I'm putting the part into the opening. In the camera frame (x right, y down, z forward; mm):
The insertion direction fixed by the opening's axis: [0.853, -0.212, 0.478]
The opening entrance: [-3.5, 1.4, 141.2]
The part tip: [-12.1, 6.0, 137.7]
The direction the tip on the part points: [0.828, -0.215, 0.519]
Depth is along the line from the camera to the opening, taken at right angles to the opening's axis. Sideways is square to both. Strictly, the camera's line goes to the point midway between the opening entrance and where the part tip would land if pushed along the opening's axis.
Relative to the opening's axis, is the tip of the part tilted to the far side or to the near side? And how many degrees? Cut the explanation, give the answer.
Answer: Far side, 3°
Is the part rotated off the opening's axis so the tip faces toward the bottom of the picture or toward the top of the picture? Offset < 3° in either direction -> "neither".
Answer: neither
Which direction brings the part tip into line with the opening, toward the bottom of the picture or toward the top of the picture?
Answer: Up
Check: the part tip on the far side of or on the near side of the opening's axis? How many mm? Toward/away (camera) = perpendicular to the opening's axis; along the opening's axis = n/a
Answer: Far side, 1.5 mm
